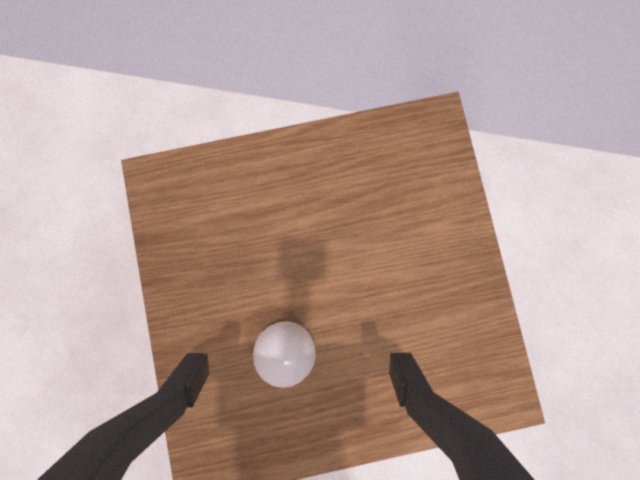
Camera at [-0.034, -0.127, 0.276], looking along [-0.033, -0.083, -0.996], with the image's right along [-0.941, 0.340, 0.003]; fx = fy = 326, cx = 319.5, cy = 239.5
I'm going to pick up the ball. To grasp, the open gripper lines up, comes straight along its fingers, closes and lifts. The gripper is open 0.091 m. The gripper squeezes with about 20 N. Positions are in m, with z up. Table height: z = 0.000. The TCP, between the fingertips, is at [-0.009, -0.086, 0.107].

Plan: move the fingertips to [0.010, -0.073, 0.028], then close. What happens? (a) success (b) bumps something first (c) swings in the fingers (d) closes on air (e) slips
a

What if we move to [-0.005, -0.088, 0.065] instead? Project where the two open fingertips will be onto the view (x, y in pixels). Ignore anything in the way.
[224, 343] and [368, 343]

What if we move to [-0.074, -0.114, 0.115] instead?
[311, 266] and [496, 266]

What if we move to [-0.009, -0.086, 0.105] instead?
[209, 362] and [388, 362]

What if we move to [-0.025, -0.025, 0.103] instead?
[279, 468] and [461, 467]

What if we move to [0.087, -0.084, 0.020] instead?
[127, 377] and [247, 377]

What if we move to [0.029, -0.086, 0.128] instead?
[108, 408] and [317, 407]

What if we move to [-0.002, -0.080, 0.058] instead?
[227, 355] and [367, 355]

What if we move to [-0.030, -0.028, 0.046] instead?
[296, 410] and [430, 409]
